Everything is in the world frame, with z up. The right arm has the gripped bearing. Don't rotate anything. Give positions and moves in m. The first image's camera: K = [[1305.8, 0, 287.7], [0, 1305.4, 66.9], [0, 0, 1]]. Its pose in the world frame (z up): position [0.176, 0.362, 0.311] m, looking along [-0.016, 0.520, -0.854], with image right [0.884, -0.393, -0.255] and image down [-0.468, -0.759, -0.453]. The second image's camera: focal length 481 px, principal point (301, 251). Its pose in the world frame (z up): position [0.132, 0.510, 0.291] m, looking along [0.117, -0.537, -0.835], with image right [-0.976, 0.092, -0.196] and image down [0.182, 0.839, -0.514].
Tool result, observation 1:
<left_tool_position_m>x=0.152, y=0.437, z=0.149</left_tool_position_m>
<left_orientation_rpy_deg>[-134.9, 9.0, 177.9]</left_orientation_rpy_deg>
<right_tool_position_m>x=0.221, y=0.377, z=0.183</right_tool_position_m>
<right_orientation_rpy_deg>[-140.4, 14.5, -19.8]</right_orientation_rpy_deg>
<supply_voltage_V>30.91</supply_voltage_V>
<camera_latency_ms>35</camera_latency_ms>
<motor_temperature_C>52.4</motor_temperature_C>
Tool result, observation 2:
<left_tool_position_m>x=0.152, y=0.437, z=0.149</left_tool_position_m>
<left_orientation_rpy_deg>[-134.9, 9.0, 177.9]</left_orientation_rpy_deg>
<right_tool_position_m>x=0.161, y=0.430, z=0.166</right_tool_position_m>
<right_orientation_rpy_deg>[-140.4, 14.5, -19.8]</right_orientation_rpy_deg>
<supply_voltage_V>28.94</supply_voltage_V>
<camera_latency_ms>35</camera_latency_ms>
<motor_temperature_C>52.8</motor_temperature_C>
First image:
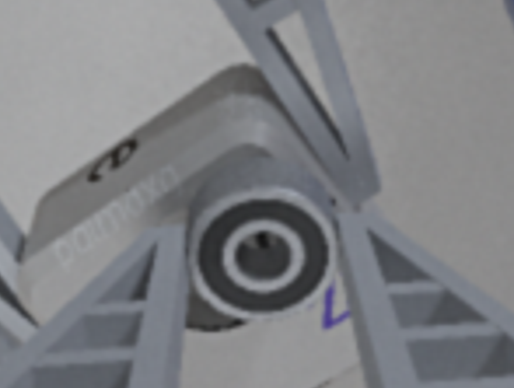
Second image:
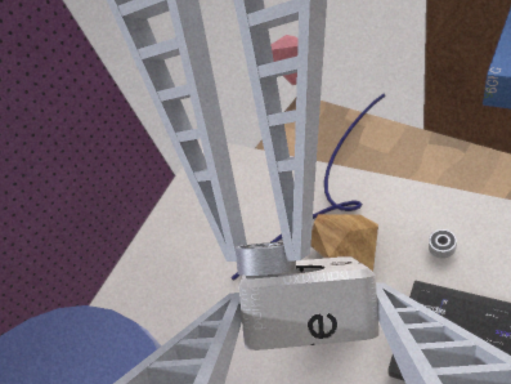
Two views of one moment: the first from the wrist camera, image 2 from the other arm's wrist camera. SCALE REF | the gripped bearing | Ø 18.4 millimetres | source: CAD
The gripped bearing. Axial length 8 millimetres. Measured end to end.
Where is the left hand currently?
x=0.152, y=0.437, z=0.149
